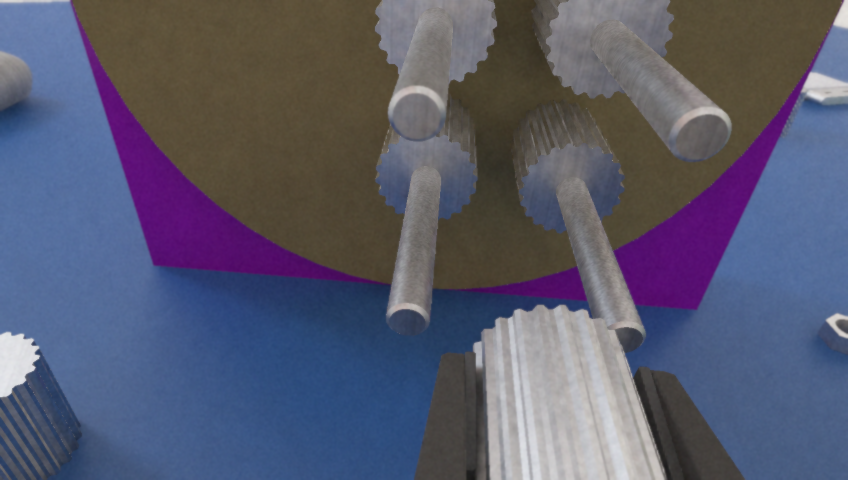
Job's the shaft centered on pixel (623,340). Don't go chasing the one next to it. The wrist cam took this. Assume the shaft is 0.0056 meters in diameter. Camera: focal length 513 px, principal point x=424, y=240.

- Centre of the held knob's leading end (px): x=545, y=360
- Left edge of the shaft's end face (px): x=604, y=344
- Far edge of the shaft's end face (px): x=625, y=352
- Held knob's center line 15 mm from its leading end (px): x=563, y=467
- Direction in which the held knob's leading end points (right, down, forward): [0.07, -0.57, 0.82]
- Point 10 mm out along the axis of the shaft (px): x=646, y=407
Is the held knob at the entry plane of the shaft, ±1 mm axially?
Yes
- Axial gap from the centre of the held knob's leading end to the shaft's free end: 0 mm
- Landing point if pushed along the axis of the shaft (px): x=544, y=357
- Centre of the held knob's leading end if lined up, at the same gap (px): x=624, y=343
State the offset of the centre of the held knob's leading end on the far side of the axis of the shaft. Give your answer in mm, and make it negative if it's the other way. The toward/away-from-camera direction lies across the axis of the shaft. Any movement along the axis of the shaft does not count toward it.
0
